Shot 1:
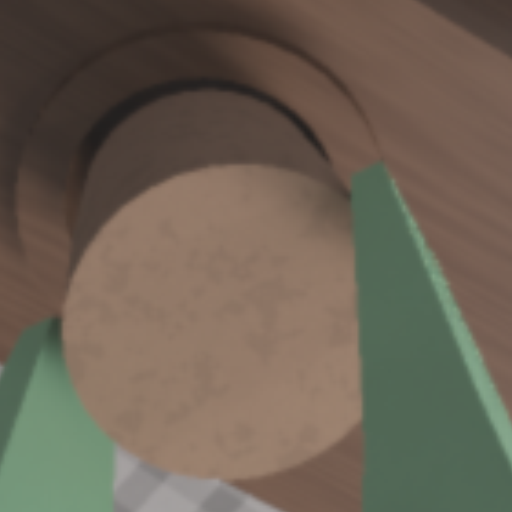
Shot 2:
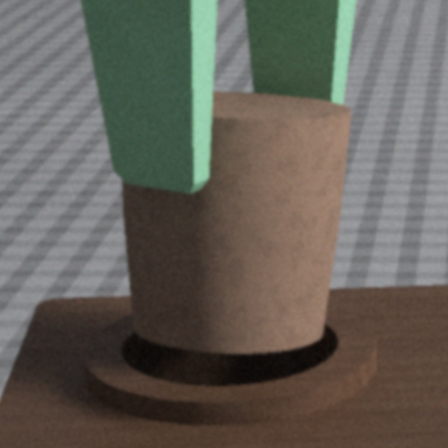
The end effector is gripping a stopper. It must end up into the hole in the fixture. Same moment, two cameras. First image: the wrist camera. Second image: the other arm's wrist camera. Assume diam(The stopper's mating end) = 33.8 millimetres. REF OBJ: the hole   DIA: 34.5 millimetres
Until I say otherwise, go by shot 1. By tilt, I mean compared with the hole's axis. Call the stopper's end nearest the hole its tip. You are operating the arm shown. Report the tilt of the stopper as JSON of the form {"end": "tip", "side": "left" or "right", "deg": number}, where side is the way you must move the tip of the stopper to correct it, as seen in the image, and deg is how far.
{"end": "tip", "side": "right", "deg": 7}
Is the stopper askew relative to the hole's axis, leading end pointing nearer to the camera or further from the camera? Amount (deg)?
further, 4°
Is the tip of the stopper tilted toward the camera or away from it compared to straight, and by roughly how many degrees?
Away from the camera, 4°
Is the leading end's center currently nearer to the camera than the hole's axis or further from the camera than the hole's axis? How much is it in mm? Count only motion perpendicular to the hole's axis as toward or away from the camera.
nearer, 1.2 mm
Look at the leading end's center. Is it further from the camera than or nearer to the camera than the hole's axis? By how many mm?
nearer, 1.2 mm
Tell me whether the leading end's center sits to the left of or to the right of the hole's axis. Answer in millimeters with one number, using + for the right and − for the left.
0.3
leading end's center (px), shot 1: (204, 205)
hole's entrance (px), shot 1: (202, 206)
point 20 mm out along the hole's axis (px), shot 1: (195, 278)
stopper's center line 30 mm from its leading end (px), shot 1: (229, 304)
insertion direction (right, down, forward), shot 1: [-0.03, -0.32, 0.95]
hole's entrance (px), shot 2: (230, 344)
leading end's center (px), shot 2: (228, 328)
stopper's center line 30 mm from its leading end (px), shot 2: (234, 140)
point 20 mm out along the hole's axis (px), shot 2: (224, 223)
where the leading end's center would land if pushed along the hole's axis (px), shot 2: (229, 341)
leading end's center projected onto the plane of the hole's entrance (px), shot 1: (205, 198)
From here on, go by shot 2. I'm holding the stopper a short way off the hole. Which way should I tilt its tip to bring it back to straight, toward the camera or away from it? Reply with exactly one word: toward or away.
away
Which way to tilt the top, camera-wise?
Toward the camera.
